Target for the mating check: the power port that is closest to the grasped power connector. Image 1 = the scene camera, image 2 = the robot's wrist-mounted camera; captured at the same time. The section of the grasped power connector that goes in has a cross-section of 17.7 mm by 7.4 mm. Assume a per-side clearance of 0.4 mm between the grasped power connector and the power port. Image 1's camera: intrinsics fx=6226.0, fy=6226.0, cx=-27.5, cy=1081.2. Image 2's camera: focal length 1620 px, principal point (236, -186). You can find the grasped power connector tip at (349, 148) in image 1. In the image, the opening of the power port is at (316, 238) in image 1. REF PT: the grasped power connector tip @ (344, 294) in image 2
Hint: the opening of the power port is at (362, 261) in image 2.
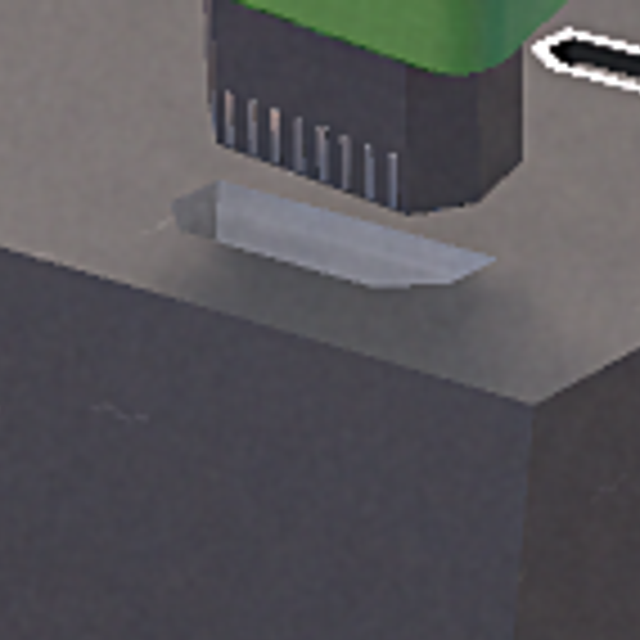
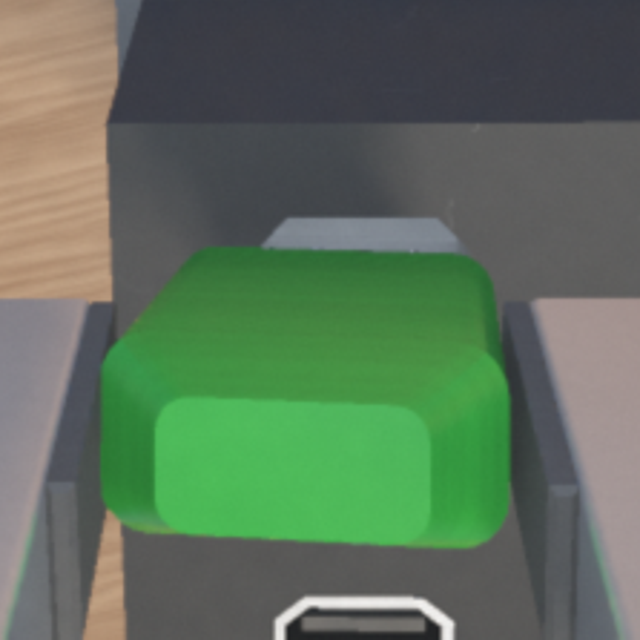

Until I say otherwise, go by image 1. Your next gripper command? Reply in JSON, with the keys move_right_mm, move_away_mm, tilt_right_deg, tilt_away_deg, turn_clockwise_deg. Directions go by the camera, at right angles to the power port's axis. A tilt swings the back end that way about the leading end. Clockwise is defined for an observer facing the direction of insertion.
{"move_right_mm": -1.5, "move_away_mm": 0.9, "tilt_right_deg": 5, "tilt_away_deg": 17, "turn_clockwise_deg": 0}
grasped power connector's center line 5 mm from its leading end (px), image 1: (347, 73)
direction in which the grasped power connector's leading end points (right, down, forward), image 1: [0.06, 0.70, 0.71]
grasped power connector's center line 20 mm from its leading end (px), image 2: (326, 352)
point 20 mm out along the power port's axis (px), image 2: (372, 389)
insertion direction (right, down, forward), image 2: [0.04, -0.21, 0.98]
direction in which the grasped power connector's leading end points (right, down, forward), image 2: [0.13, 0.08, 0.99]
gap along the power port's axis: 6 mm
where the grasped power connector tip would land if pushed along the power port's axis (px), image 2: (342, 261)
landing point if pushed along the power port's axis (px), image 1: (342, 245)
